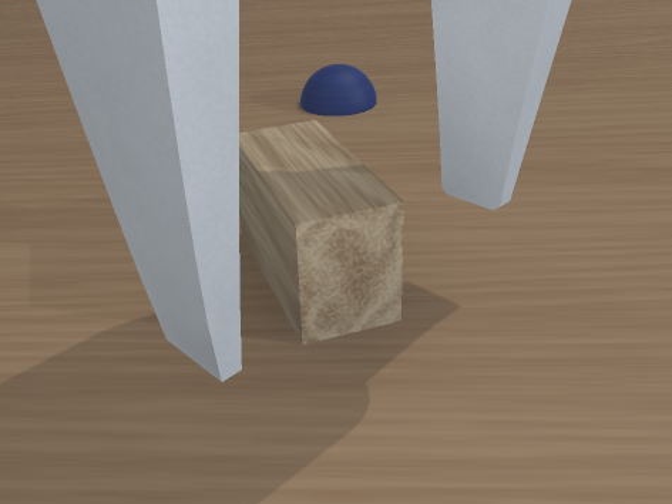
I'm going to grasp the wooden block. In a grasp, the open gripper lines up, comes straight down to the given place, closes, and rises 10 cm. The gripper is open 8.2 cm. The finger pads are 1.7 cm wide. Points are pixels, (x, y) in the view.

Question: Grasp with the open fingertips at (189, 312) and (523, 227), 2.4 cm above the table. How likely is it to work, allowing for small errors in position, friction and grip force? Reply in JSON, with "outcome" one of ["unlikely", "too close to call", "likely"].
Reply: {"outcome": "too close to call"}
